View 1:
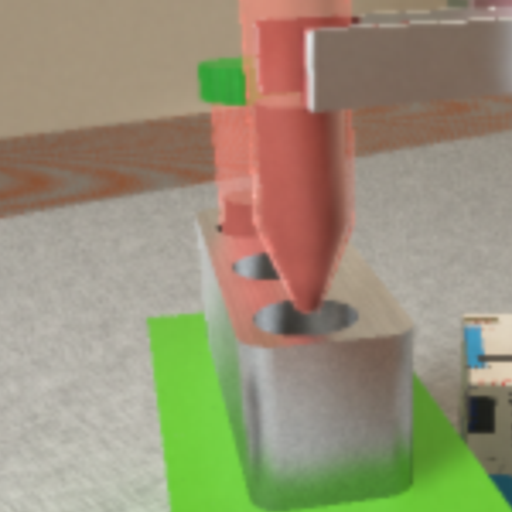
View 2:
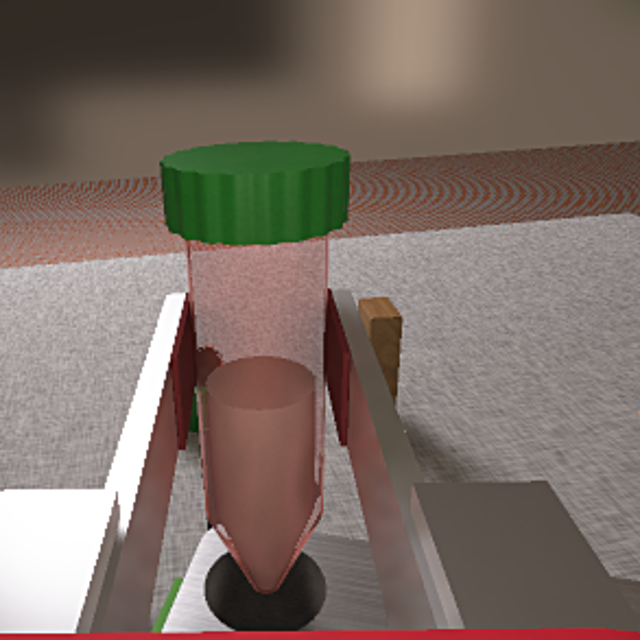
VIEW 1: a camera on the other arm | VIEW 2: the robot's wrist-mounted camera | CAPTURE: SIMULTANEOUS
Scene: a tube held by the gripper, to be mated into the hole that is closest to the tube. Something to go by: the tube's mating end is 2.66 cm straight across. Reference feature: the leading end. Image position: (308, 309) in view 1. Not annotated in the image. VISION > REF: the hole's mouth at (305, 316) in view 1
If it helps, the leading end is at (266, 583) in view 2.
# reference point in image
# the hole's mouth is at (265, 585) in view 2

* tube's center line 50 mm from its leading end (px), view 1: (300, 124)
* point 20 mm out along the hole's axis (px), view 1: (302, 247)
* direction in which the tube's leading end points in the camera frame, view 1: [0.01, 0.88, 0.47]
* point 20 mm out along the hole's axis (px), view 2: (263, 521)
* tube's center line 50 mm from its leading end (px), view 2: (261, 405)
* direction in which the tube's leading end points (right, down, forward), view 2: [0.04, 0.91, 0.42]
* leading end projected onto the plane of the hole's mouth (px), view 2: (266, 588)
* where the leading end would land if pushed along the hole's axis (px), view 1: (309, 315)

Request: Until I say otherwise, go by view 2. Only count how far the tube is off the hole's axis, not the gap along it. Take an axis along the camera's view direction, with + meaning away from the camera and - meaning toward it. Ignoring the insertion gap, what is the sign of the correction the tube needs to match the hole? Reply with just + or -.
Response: +

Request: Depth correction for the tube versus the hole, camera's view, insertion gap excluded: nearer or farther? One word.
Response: farther

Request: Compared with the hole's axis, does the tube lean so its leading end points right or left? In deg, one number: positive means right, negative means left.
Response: 0
